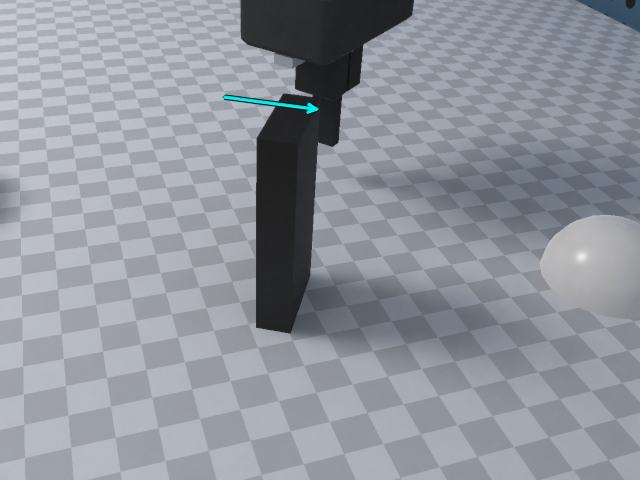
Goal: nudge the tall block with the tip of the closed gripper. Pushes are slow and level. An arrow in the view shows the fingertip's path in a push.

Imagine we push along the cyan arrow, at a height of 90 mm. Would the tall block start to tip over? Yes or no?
Yes
